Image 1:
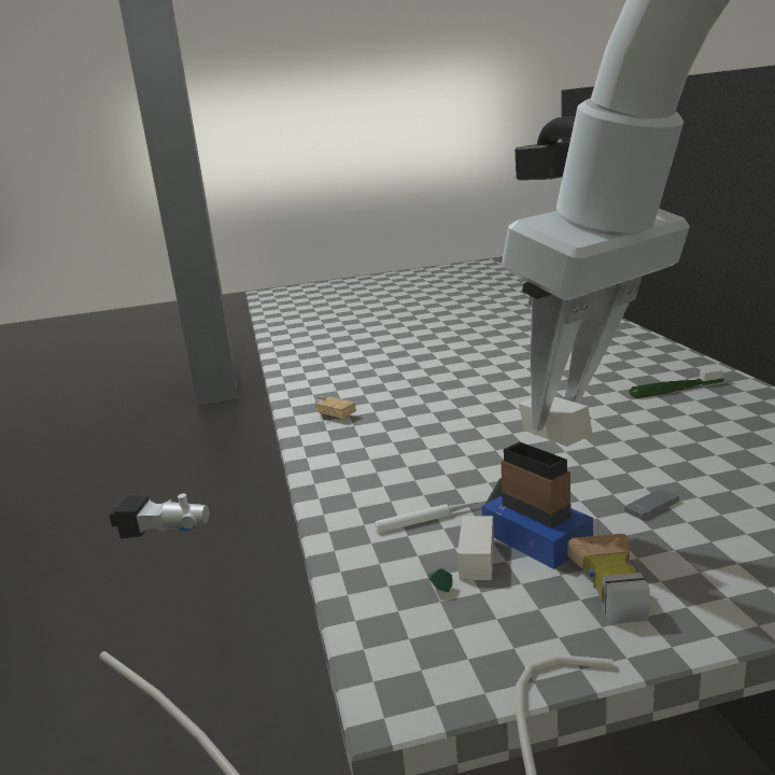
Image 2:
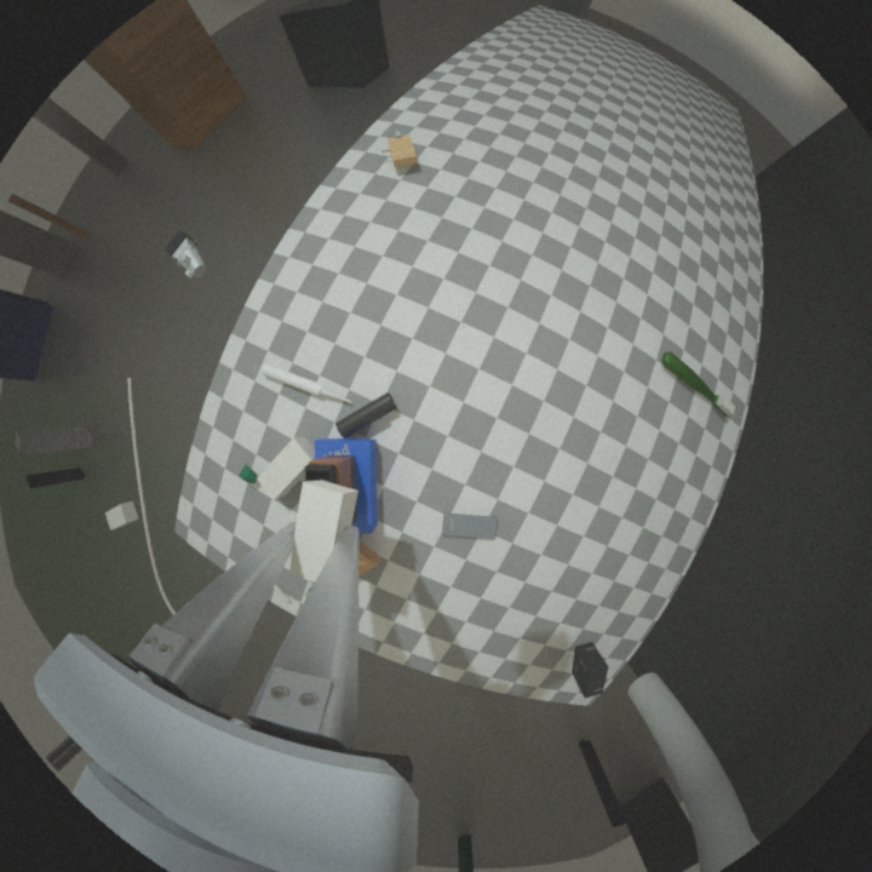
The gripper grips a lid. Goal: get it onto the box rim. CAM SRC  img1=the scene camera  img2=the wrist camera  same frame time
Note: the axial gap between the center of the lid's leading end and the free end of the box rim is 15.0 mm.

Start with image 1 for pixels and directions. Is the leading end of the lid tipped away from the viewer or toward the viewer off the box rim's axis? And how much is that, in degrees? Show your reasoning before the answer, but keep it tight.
Leading end at (557, 432)
20 mm back along its center line: (552, 406)
If it were straight, that would be at (556, 406)
The difference has a component of 0.3 px away from the viewer
At about 0.55 px/mm, that's 0.3 / 0.55 = 0.5 mm
Its rear end leans asin(0.5 / 20) = 1° that way, so its leading end points toward the viewer
Final answer: Toward, 1°
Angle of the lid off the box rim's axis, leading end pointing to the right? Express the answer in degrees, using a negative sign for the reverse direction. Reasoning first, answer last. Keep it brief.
Leading end at (557, 432)
20 mm back along its center line: (552, 406)
If it were straight, that would be at (556, 406)
The difference has a component of 4.5 px to the left
At about 1.49 px/mm, that's 4.5 / 1.49 = 3.0 mm
Its rear end leans asin(3.0 / 20) = 9° that way, so its leading end points to the right
Final answer: 9
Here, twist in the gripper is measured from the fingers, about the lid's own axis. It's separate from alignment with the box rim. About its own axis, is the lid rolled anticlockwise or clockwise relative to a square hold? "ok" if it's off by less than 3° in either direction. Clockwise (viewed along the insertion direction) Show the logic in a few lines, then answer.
Across its leading end, its midline runs from (544, 438) to (569, 427)
Square in the fingers, that would run from (546, 439) to (567, 426)
So it's rolled about 12° clockwise
Final answer: Clockwise
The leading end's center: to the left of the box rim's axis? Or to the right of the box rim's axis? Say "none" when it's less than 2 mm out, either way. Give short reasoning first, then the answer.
Leading end at (557, 432), box rim at (534, 454)
Gap along the axis ≈ 15.0 mm
Pushed straight on, it lands at (557, 452)
Its miss has a component of 22.9 px to the right
Scale that way ≈ 1.45 px/mm
Offset = 22.9 / 1.45 = 15.8 mm
Final answer: Right
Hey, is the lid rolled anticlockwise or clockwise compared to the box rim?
Clockwise
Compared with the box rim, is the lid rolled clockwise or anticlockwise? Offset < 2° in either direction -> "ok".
Clockwise
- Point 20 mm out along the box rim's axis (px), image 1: (533, 428)
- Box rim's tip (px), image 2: (319, 502)
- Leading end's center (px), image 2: (331, 528)
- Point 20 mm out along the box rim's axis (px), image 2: (305, 511)
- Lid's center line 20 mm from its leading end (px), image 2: (315, 535)
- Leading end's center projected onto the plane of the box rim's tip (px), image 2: (339, 520)
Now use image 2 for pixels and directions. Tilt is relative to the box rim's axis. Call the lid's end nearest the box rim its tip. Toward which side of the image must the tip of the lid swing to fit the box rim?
Left
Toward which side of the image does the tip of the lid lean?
Right
